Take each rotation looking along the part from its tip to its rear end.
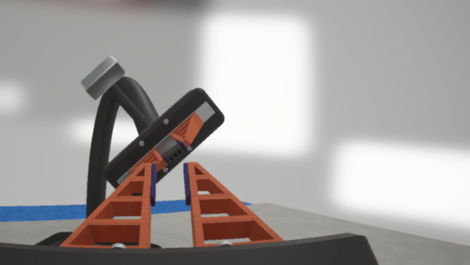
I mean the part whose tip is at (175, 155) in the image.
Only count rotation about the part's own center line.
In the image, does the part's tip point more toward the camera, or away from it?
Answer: toward
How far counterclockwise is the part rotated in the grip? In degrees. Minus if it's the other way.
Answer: -6
